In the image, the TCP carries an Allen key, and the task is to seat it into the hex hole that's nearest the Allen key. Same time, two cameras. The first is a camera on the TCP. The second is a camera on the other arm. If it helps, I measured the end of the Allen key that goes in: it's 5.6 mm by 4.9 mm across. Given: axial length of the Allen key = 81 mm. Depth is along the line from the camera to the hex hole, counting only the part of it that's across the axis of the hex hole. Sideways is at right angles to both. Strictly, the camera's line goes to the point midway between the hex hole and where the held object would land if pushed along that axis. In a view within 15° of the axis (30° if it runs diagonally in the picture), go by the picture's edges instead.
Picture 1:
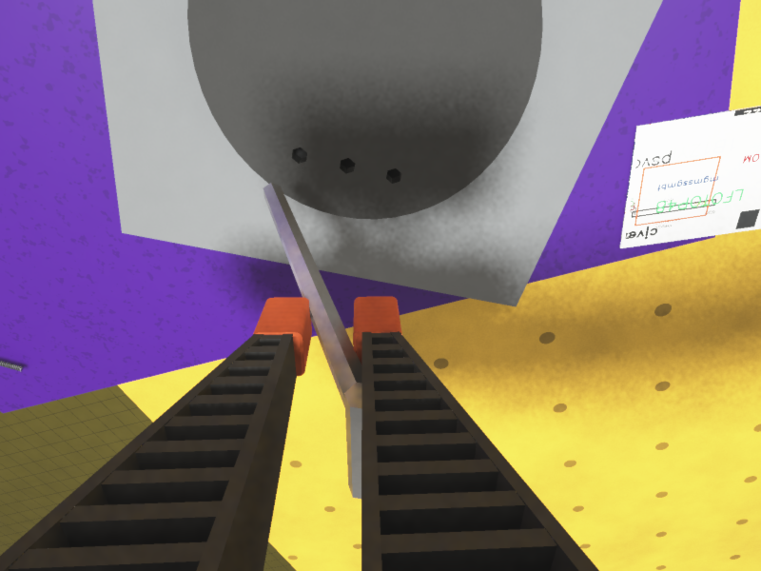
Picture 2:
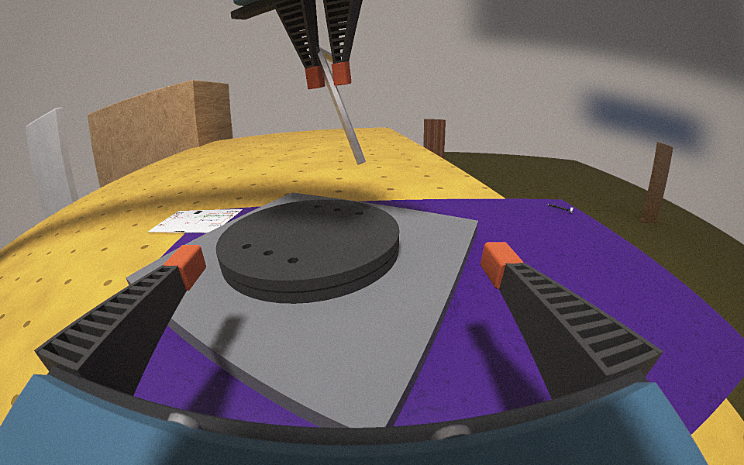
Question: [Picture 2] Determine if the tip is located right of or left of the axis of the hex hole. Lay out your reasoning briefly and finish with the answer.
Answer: Tip at (361, 163), hex hole at (359, 213)
Gap along the axis ≈ 32.7 mm
Pushed straight in, it lands at (363, 213)
Its miss has a component of 3.5 px right
Scale that way ≈ 1.56 px/mm
Offset = 3.5 / 1.56 = 2.2 mm
Answer: right
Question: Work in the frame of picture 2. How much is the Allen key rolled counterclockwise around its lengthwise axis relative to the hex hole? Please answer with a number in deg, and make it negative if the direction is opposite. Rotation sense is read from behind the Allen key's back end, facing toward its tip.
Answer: +11
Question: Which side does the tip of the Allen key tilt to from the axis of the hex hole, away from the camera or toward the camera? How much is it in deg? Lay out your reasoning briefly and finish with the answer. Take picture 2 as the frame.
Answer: If it were straight, the Allen key would be seen about 79° from end-on
It's seen about 91° from end-on
Its back end leans 91 - 79 = 12° away from the camera, so its tip points toward the camera
Answer: toward, 12 degrees
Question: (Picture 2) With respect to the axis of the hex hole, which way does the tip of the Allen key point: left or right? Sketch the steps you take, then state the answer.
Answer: Tip at (361, 163)
50 mm back along its center line: (333, 88)
If it were straight, that would be at (360, 80)
The difference has a component of 28.1 px left
At about 1.7 px/mm, that's 28.1 / 1.7 = 16.5 mm
Its back end leans asin(16.5 / 50) = 19° that way, so its tip points right
Answer: right
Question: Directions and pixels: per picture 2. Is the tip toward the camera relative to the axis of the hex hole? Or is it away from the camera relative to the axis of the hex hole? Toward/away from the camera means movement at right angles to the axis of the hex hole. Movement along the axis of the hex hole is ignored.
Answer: toward
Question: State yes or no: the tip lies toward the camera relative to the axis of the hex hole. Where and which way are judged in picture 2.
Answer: yes
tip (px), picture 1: (272, 191)
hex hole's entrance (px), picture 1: (299, 155)
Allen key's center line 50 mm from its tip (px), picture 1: (317, 299)
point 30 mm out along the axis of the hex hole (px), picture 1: (282, 188)
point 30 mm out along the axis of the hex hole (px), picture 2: (358, 167)
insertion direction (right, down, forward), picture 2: [0.01, 0.90, 0.44]
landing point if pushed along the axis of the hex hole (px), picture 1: (292, 154)
